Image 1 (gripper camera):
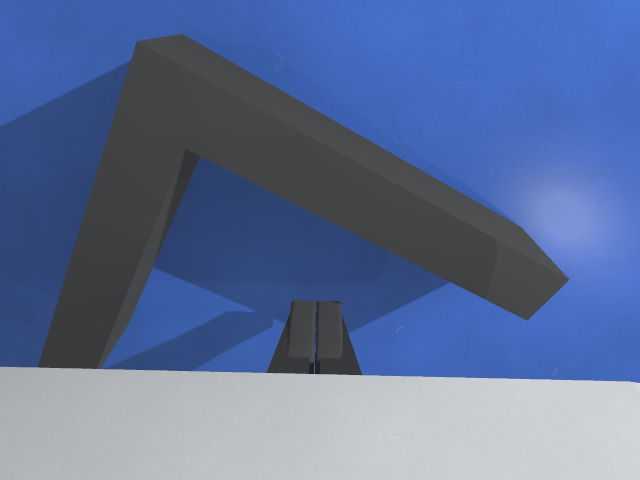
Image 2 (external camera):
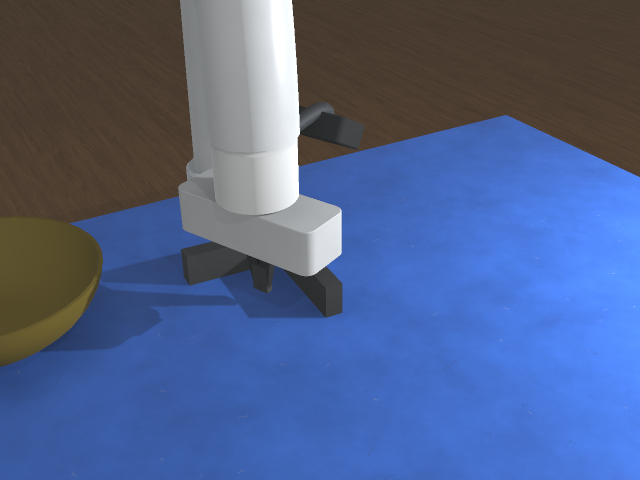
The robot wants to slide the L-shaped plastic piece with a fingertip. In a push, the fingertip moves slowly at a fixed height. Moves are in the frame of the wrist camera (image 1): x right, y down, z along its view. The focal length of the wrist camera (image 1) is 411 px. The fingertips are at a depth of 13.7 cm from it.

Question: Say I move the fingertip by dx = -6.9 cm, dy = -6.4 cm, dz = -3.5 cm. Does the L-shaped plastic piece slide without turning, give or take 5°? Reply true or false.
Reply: false

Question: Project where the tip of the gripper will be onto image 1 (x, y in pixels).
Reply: (35, 73)

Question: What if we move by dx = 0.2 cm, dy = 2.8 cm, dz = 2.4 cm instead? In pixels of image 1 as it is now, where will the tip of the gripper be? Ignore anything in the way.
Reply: (322, 370)

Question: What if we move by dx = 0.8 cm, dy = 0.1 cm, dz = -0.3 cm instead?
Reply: (340, 312)

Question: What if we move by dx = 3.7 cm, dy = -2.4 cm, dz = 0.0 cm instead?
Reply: (427, 236)

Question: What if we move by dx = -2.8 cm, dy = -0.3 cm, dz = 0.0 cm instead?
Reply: (232, 299)

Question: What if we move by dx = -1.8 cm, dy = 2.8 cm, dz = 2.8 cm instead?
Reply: (270, 367)
